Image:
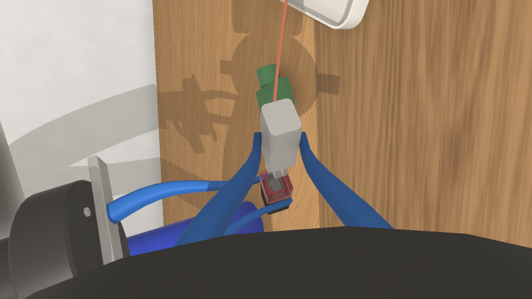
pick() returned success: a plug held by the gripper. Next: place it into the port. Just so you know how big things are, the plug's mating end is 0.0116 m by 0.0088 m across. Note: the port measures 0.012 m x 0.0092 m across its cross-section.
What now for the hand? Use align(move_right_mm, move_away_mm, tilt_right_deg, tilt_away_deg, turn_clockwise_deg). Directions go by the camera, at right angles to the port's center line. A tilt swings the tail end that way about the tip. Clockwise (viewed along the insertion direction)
align(-0.1, 0.1, 0, 0, 0)
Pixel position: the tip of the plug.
(277, 167)
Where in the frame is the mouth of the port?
(276, 180)
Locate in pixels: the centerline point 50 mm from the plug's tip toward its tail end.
(281, 118)
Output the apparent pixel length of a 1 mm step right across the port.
1.7
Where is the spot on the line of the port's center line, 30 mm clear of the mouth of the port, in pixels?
(277, 160)
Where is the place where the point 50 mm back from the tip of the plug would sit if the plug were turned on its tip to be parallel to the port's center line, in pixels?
(280, 118)
